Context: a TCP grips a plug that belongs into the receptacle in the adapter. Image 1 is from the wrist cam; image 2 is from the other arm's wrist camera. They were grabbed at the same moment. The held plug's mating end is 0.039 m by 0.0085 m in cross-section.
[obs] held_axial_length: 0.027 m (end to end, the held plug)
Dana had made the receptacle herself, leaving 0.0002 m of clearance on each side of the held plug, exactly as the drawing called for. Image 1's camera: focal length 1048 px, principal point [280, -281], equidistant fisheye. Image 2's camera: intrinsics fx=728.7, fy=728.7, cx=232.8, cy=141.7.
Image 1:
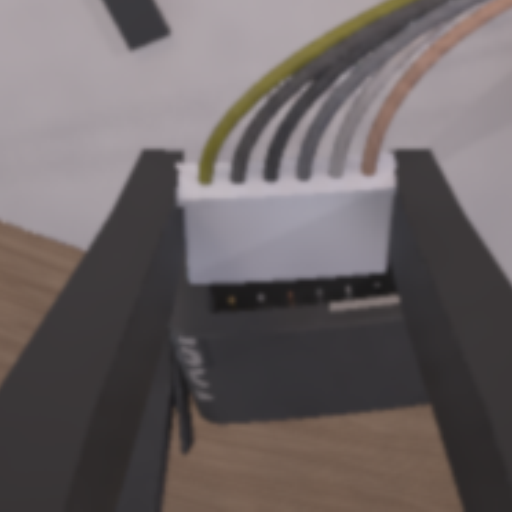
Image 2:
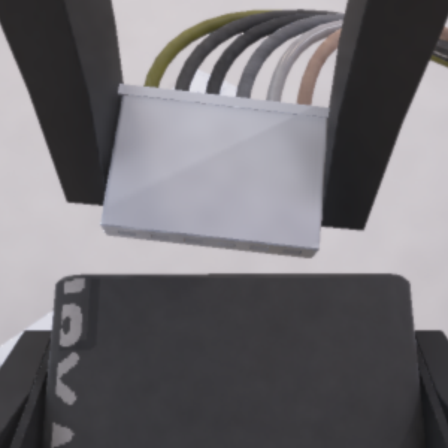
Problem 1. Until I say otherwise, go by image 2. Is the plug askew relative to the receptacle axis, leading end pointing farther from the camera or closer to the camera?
farther
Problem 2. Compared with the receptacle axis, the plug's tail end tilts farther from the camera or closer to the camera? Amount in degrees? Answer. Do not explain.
closer, 2°
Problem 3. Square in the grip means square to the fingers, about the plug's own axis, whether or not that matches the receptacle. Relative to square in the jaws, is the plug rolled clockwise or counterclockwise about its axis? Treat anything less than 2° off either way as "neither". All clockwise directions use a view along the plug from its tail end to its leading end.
counterclockwise
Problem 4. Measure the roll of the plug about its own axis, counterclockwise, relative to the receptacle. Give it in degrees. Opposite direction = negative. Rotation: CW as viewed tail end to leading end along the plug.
2
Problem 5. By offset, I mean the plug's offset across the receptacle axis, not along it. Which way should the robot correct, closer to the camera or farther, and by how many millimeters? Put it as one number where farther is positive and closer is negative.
-1.2 mm
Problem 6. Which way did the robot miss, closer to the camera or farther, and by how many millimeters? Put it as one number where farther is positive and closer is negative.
+1.2 mm
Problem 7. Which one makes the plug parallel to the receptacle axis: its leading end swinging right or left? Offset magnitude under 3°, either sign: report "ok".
right
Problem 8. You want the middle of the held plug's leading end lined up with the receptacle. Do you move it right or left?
right
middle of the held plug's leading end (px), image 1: [286, 263]
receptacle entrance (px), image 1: [304, 289]
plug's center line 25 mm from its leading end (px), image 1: [287, 184]
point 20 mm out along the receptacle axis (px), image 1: [293, 228]
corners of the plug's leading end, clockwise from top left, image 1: [188, 251], [380, 240], [386, 272], [189, 284]
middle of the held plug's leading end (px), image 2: [209, 242]
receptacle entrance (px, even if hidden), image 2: [224, 284]
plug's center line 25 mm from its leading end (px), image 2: [224, 115]
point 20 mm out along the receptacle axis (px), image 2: [224, 176]
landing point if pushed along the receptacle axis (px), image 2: [209, 285]
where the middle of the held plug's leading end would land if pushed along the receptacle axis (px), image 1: [290, 286]
